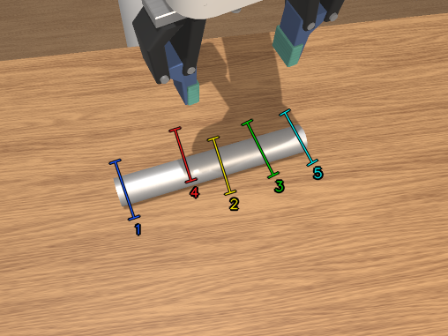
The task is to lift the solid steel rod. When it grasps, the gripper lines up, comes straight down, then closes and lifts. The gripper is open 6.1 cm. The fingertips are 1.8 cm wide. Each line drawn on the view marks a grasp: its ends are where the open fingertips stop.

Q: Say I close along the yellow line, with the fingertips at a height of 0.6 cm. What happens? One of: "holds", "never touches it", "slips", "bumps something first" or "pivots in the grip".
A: holds
